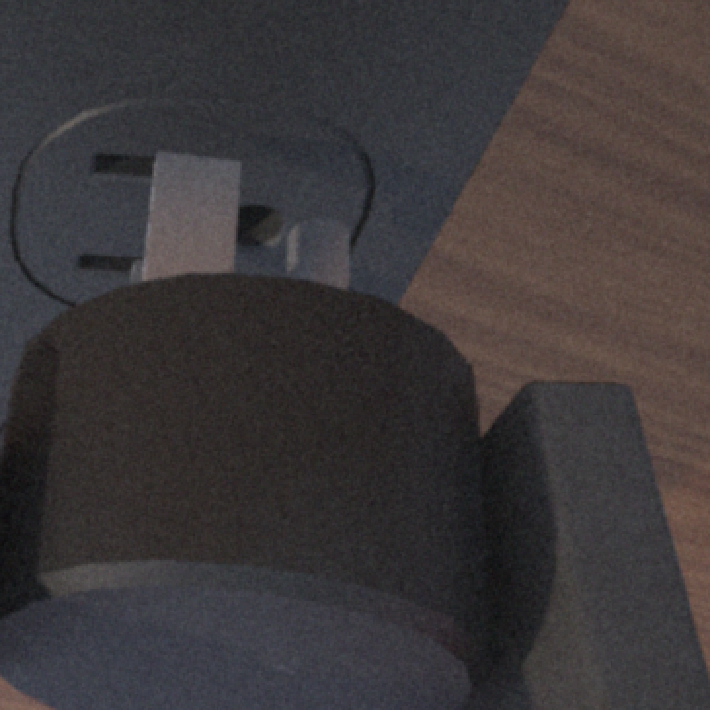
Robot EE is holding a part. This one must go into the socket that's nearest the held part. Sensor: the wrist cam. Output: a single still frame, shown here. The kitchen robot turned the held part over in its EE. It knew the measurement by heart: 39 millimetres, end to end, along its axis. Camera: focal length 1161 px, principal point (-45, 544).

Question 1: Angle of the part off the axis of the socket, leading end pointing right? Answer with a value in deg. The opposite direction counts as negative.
4

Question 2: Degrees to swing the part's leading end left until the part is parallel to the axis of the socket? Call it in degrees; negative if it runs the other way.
4

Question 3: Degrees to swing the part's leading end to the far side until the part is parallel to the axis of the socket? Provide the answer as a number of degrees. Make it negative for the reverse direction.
-1

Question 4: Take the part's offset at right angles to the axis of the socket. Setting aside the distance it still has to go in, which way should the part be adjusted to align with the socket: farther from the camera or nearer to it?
Farther

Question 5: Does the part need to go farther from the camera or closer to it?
Farther from the camera, by 5.6 mm.
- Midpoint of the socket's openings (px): (184, 224)
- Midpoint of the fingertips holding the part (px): (222, 451)
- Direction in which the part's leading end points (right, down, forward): [0.16, -0.89, 0.43]
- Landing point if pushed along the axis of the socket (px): (244, 174)
